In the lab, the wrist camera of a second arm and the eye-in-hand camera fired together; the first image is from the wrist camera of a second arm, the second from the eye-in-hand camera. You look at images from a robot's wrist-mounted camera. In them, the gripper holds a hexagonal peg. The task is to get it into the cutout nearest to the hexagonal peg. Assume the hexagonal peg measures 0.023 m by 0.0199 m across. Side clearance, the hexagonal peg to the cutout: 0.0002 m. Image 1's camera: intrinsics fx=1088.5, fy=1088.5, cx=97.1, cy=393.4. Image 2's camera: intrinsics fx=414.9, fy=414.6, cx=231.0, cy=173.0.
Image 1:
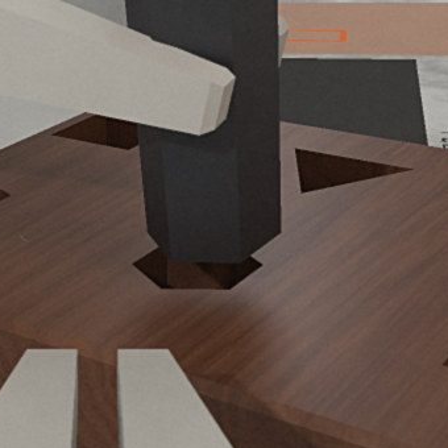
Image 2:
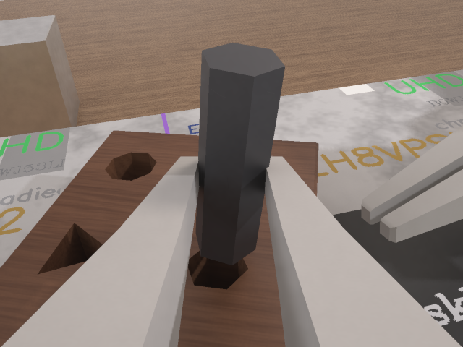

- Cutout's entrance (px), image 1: [197, 264]
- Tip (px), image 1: [213, 232]
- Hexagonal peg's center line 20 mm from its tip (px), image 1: [207, 122]
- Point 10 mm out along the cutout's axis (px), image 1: [197, 211]
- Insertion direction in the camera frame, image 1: [0.04, 0.85, 0.52]
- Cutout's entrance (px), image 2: [216, 265]
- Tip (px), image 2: [225, 241]
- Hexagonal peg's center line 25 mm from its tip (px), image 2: [230, 188]
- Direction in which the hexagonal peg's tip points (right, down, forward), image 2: [-0.08, 0.79, 0.60]
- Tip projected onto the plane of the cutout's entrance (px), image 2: [226, 256]
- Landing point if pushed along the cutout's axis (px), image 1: [212, 275]
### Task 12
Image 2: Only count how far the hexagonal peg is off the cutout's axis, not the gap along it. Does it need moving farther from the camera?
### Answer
No.
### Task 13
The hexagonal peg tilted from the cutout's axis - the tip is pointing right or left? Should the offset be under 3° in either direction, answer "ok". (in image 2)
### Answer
Left
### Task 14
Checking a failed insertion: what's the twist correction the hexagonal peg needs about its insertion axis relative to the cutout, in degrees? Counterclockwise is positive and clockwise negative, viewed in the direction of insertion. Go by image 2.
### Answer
6.3°
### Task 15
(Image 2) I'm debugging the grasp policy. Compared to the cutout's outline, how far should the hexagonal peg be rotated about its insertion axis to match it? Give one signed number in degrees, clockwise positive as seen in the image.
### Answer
-6.3°
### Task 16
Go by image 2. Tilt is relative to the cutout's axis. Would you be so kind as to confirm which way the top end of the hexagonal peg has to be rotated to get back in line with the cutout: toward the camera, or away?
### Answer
Away
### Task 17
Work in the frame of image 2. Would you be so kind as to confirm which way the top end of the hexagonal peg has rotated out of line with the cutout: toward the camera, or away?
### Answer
Toward
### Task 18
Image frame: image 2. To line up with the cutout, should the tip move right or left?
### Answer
Left
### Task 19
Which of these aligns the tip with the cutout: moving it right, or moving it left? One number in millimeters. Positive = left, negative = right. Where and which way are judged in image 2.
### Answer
+4
